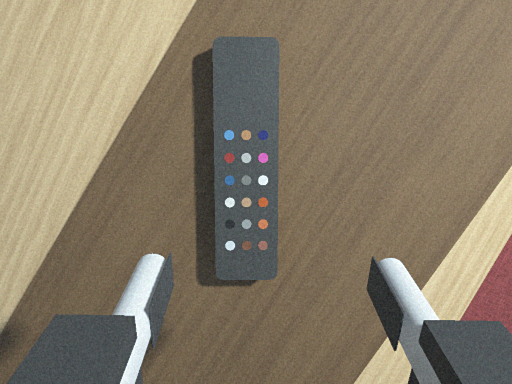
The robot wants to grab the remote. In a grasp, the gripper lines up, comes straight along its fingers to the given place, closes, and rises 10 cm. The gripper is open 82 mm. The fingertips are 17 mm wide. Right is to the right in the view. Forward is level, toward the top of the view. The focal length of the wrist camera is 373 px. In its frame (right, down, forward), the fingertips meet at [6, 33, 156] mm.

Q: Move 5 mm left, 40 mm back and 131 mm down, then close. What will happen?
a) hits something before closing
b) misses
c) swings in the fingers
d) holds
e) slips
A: d

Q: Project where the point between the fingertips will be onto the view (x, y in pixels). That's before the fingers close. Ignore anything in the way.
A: [255, 263]
